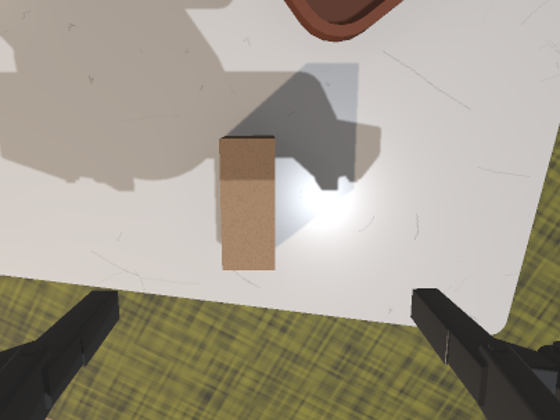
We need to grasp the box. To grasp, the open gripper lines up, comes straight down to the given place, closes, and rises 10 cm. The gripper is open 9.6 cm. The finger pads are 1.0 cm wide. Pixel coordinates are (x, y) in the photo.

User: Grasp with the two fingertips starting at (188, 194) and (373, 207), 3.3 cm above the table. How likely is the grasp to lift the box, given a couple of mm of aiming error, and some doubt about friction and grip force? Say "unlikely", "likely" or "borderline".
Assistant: likely
